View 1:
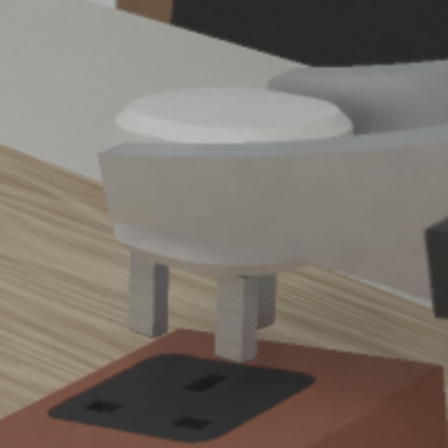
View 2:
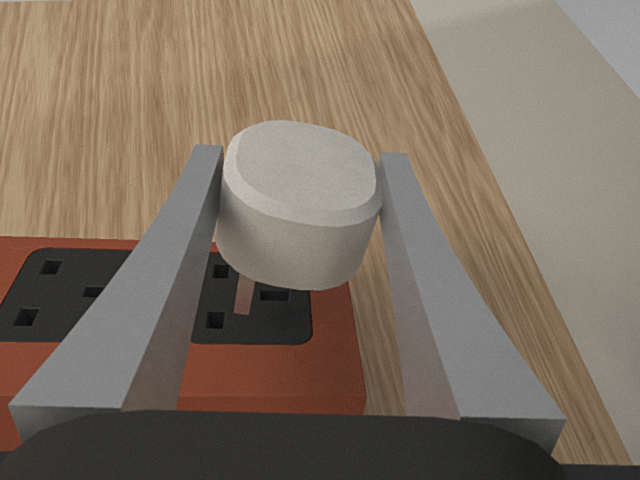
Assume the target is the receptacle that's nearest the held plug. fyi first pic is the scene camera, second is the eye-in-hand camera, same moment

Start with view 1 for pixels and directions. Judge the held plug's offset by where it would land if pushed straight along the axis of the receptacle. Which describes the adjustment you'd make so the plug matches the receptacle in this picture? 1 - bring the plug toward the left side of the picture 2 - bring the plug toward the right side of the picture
1
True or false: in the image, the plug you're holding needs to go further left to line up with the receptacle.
True
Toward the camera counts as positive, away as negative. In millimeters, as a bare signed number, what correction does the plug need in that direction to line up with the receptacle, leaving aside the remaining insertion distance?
2.3
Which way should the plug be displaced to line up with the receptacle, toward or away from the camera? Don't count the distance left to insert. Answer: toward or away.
toward
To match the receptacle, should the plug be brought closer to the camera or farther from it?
Closer
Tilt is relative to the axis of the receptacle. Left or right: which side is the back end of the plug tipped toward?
Right
